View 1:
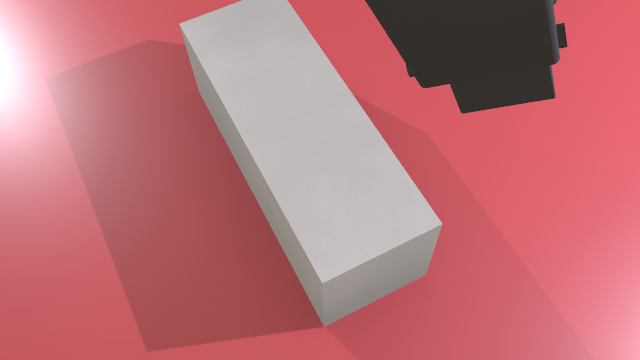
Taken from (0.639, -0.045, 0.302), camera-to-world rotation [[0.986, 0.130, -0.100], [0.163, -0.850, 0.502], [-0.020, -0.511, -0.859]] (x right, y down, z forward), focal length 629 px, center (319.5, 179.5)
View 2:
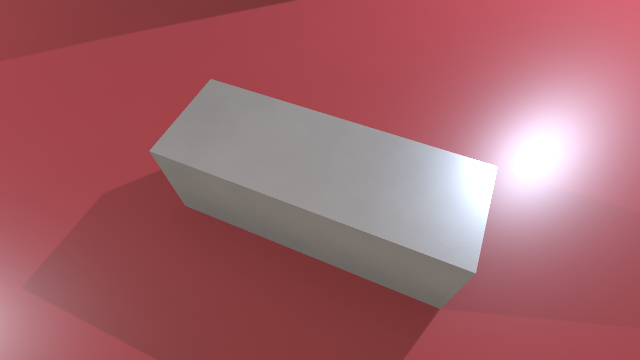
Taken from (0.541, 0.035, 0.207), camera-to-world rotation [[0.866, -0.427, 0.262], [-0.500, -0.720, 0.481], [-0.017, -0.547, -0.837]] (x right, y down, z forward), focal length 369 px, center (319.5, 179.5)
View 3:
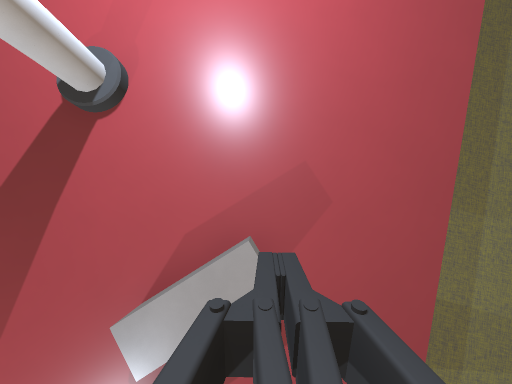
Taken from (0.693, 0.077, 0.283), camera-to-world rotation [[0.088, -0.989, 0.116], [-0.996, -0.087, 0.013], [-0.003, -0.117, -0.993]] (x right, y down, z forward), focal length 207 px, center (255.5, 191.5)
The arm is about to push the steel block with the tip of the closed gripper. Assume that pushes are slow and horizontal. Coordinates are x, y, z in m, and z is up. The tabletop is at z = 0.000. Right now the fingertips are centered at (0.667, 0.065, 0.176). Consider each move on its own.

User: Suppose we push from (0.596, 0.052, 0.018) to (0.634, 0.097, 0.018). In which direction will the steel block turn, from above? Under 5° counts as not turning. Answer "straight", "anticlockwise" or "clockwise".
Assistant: anticlockwise

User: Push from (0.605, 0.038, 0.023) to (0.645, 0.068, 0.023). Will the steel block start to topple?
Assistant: No

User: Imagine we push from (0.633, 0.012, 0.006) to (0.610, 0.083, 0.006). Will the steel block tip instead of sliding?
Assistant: No

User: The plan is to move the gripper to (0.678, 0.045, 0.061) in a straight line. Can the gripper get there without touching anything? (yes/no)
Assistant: yes
